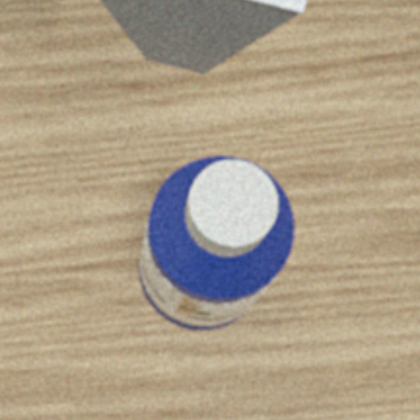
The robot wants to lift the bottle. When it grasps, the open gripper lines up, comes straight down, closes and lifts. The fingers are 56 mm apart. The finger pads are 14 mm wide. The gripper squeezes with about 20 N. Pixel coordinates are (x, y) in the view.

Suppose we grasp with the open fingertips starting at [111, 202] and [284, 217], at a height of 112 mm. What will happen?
It's held firmly, and lifts cleanly.
